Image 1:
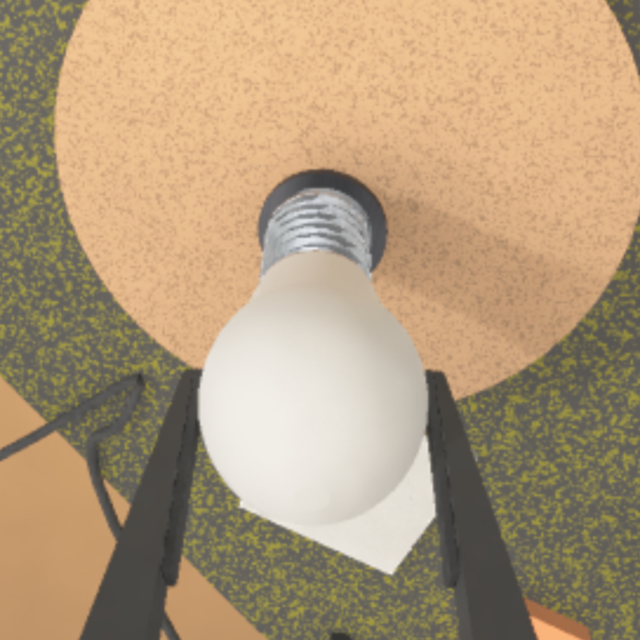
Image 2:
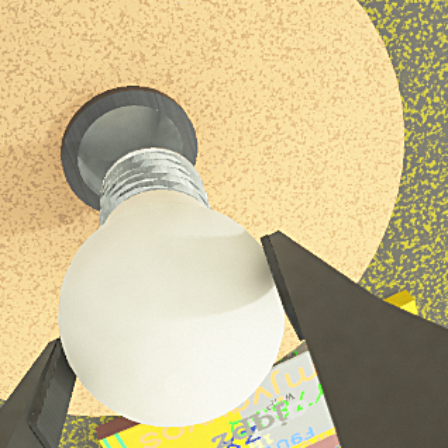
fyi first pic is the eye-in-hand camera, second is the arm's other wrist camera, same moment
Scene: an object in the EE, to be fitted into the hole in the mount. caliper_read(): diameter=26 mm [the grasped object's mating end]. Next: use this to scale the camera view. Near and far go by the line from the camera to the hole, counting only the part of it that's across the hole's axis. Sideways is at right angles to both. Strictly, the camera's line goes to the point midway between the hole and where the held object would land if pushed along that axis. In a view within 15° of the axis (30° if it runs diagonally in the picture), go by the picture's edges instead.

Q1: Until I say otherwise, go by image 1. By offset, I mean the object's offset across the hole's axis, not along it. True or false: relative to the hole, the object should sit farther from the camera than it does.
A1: True
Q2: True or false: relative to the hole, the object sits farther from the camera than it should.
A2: False
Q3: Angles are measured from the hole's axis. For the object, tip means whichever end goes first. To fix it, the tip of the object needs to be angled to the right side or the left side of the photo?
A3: It needs to be angled to the right side.
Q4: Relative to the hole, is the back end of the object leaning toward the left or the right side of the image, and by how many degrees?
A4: Toward the right side, 7.1 degrees
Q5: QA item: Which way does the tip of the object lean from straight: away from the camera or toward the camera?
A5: The tip leans 5.3° toward the camera.
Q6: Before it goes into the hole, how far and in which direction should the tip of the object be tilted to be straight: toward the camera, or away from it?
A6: 5.3° away from the camera
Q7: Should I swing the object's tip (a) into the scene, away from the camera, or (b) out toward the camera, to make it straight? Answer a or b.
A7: a
